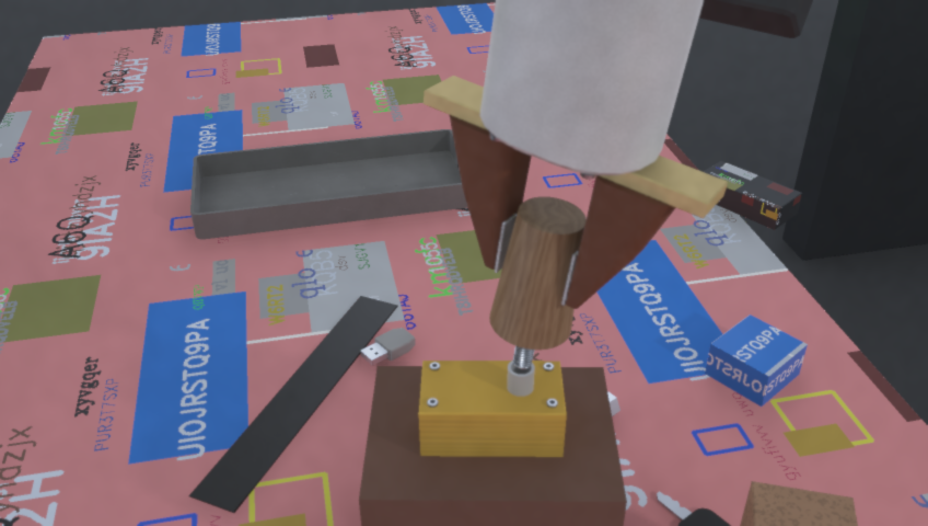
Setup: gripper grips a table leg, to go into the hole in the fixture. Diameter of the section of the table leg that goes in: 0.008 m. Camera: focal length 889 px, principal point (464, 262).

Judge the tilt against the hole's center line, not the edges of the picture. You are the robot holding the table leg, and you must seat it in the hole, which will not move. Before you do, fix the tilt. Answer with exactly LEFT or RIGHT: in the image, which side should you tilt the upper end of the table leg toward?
LEFT
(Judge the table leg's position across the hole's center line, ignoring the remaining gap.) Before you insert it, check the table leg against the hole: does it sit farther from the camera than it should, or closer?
Closer
